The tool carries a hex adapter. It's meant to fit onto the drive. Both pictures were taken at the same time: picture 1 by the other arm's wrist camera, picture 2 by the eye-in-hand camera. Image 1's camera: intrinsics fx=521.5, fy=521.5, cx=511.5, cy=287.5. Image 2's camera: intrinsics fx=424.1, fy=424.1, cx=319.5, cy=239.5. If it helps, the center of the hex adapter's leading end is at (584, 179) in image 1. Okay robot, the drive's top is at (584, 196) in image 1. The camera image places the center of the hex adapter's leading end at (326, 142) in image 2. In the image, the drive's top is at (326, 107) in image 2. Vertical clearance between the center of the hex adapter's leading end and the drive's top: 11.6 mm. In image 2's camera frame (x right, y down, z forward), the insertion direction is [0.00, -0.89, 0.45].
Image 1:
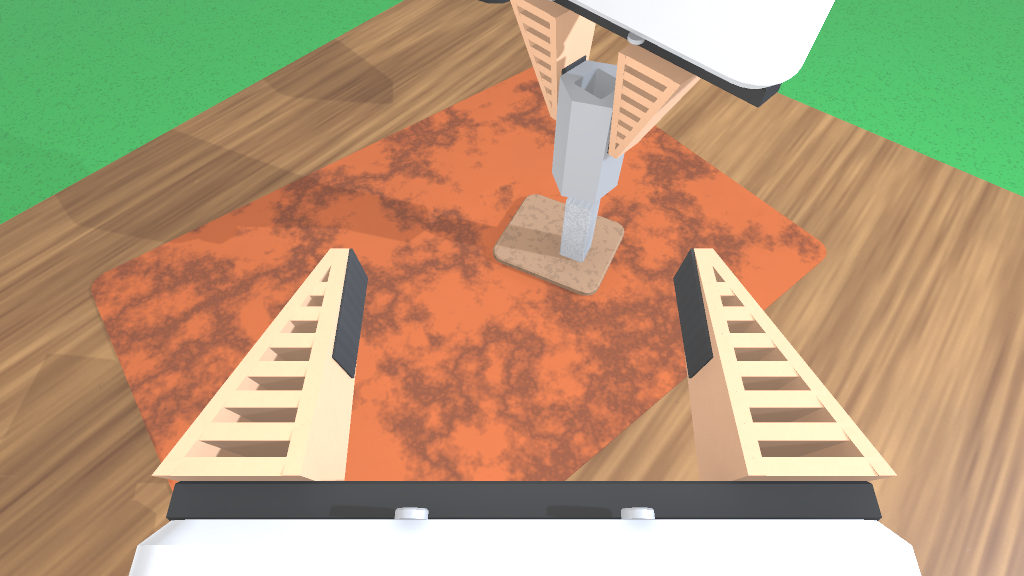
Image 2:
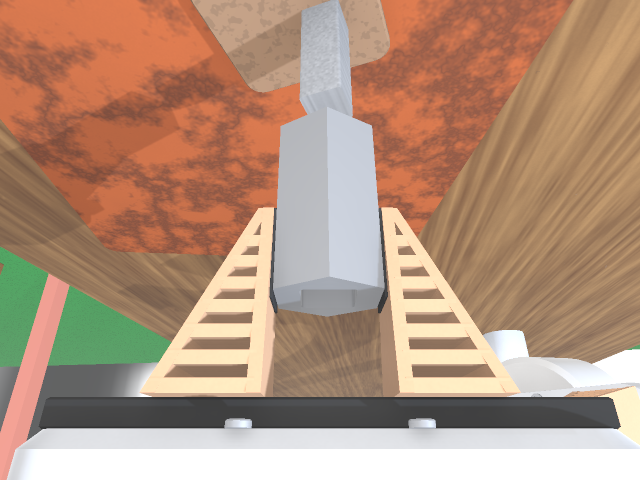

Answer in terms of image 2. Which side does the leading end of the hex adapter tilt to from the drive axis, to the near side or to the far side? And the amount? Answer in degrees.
0 deg
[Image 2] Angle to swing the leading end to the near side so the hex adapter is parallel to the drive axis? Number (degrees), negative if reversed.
0
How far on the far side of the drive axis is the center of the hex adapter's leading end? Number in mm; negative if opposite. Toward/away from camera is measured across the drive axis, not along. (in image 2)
2
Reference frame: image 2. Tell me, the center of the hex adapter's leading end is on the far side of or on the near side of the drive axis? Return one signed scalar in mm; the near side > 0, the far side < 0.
-2
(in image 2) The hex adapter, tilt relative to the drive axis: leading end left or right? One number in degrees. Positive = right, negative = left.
0
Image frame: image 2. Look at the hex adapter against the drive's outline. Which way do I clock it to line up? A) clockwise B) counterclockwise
B
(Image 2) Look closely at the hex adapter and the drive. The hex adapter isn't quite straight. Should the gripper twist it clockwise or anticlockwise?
anticlockwise
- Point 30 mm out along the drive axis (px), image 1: (592, 144)
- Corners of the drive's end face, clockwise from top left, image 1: (576, 183), (602, 192), (592, 211), (565, 201)
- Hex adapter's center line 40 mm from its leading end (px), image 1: (596, 99)
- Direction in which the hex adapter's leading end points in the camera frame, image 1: [0.00, 0.55, 0.83]
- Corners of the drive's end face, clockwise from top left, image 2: (298, 98), (340, 86), (353, 116), (314, 126)
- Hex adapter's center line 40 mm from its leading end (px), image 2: (327, 272)
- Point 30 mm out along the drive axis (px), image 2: (328, 193)
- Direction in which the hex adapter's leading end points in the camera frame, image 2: [0.00, -0.89, 0.45]
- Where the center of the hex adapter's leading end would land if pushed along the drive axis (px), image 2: (325, 111)
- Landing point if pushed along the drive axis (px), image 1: (581, 198)
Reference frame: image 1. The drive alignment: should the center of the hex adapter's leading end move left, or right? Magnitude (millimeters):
Right, 1 mm
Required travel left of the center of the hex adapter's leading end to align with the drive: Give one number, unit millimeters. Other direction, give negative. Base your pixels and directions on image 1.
-1
